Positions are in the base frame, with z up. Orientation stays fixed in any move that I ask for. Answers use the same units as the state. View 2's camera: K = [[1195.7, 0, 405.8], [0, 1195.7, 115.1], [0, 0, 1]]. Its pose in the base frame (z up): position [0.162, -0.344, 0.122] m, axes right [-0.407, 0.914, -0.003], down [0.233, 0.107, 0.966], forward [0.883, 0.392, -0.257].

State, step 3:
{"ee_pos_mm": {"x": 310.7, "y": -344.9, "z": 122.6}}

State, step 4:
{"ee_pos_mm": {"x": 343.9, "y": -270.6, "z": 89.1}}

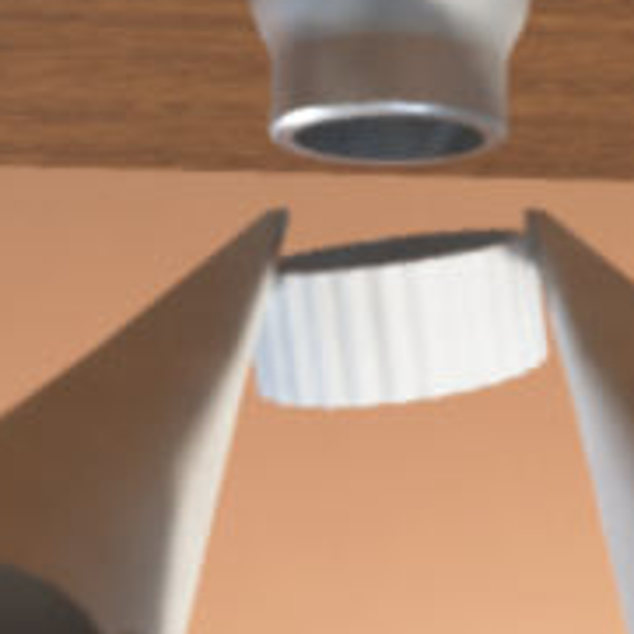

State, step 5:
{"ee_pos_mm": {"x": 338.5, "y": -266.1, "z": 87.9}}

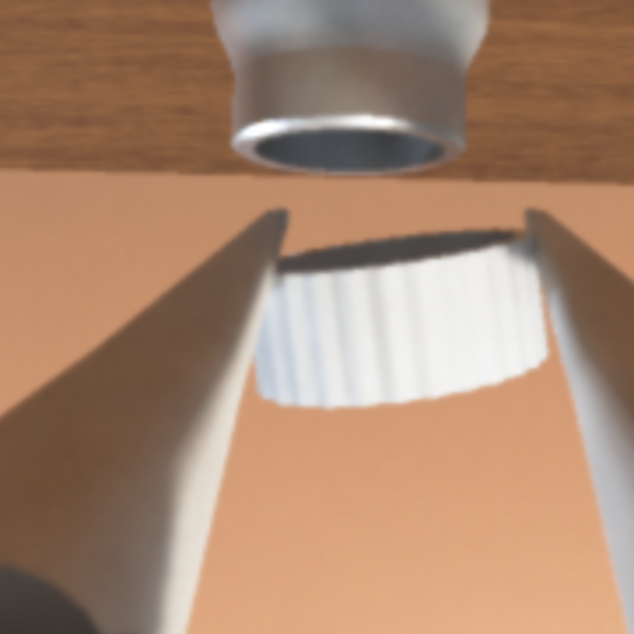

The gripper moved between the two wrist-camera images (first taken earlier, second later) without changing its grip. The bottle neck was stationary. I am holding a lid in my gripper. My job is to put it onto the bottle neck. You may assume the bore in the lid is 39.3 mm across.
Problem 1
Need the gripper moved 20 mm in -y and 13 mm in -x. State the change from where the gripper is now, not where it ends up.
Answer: {"x": -13.0, "y": -20.0, "z": 0.0}

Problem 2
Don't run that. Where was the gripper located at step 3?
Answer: {"x": 310.7, "y": -344.9, "z": 122.6}
